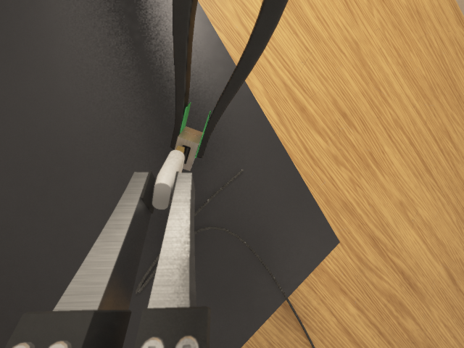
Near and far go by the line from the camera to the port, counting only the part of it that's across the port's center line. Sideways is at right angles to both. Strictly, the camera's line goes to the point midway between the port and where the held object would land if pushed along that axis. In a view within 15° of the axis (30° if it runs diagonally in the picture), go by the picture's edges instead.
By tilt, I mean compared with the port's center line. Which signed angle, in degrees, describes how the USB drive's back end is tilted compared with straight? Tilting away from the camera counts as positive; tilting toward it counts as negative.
+2°
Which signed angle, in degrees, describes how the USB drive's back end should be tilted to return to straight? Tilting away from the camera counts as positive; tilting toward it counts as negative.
-2°
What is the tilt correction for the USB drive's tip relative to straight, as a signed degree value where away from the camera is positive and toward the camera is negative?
+2°
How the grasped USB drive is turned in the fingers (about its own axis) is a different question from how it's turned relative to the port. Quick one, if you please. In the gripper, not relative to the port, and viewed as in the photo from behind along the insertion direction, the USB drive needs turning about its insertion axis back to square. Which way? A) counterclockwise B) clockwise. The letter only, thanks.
A
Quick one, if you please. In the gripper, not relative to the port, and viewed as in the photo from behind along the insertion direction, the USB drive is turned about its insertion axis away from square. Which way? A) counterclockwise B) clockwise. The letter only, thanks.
B
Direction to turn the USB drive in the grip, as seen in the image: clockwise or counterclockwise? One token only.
counterclockwise
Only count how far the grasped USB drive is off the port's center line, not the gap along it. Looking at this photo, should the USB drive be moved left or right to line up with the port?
It should be moved right.
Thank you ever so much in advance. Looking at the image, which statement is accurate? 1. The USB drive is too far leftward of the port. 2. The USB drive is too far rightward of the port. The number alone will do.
1
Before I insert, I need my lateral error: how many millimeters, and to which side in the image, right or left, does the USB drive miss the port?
2 mm, left
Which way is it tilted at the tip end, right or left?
left
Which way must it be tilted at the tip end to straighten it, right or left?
right
